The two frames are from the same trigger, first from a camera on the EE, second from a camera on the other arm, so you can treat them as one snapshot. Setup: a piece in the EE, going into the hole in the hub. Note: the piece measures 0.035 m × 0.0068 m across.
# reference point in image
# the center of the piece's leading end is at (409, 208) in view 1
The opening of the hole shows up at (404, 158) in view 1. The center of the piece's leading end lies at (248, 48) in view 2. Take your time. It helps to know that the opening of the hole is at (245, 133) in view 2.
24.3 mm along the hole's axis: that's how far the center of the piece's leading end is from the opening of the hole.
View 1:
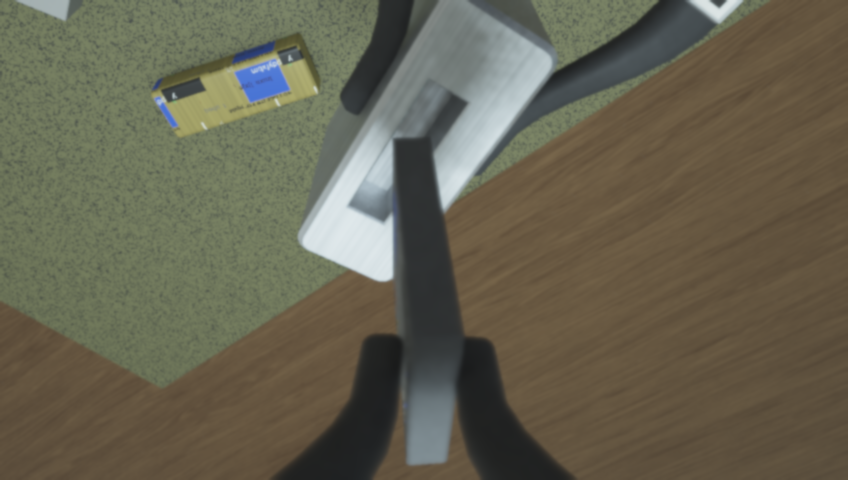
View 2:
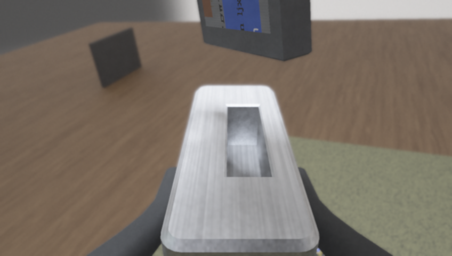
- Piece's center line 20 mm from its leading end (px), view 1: (417, 283)
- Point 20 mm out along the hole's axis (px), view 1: (402, 206)
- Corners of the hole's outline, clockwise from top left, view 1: (429, 80), (468, 104), (384, 223), (348, 206)
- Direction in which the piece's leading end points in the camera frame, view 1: [-0.10, -0.70, 0.71]
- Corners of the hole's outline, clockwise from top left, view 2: (227, 105), (258, 105), (272, 175), (226, 175)
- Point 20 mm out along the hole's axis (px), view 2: (247, 63)
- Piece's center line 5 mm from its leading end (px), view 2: (246, 26)
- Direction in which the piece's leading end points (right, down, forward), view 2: [0.14, 0.90, 0.42]
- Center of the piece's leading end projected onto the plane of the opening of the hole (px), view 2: (246, 138)
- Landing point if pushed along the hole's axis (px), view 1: (411, 149)

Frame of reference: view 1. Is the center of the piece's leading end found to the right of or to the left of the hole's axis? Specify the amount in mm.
1.3 mm right

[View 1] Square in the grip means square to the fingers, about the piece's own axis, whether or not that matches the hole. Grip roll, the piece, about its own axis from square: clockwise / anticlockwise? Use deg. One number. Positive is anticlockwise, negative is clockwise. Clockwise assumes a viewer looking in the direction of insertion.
0

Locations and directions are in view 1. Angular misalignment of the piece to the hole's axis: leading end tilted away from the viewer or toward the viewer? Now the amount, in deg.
7° toward

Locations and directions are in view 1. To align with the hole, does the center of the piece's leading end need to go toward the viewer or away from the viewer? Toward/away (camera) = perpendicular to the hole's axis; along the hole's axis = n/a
Away

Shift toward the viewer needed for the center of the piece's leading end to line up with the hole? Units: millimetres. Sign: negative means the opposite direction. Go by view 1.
-2.5

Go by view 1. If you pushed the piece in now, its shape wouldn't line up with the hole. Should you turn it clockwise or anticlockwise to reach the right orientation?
Turn it clockwise.

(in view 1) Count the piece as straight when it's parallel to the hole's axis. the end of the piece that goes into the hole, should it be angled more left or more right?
right

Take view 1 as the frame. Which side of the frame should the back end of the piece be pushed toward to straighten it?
Left

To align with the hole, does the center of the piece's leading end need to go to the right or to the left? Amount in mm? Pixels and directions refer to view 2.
0.2 mm left

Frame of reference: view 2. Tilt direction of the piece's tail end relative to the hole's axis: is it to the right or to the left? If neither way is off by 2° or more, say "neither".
Left

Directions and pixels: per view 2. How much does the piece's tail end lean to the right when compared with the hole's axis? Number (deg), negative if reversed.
-8
